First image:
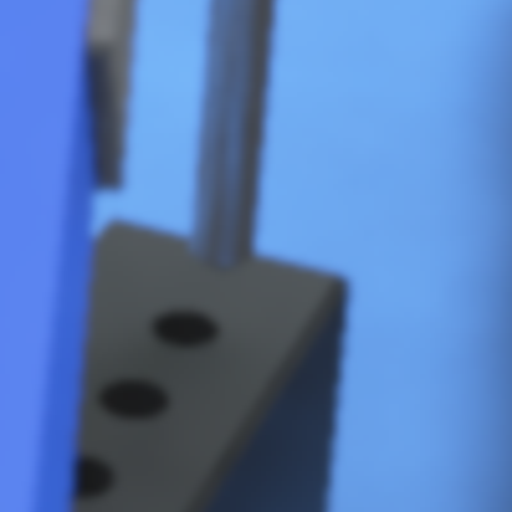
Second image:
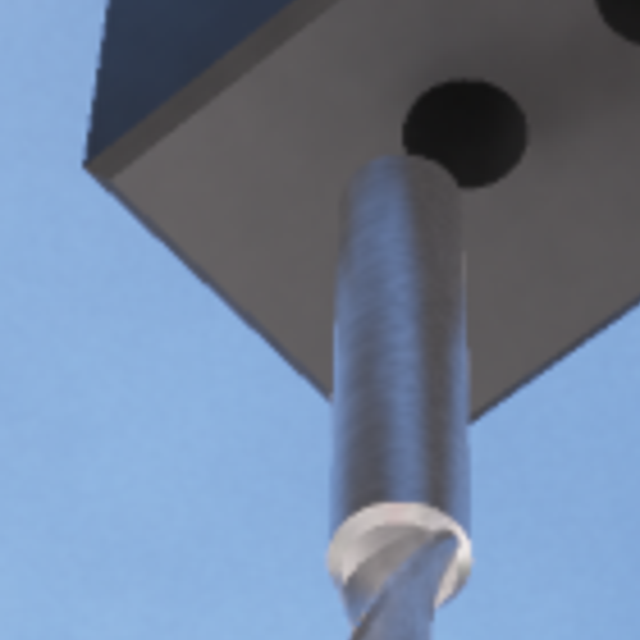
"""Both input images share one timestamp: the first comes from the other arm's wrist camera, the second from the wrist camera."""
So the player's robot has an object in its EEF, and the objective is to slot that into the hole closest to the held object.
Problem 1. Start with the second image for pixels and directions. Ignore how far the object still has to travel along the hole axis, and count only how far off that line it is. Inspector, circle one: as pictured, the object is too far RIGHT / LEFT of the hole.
Left

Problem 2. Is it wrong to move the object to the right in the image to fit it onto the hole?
No
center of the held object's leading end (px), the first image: x=222, y=254
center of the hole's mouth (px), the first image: x=184, y=328
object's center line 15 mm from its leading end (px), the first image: x=235, y=97
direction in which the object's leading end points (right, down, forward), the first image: [-0.09, 0.95, 0.30]
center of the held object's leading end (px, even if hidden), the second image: x=401, y=202
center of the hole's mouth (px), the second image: x=465, y=134
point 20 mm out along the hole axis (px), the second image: x=470, y=364
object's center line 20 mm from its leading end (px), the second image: x=400, y=448
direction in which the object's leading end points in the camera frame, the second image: [0.00, -0.60, 0.80]
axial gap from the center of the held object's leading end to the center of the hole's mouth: 6.6 mm
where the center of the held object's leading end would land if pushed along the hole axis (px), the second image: x=401, y=132
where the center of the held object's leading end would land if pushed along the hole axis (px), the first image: x=216, y=321

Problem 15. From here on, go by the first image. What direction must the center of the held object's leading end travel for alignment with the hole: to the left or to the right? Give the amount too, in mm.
2.7 mm left

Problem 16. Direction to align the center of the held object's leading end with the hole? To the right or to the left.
left
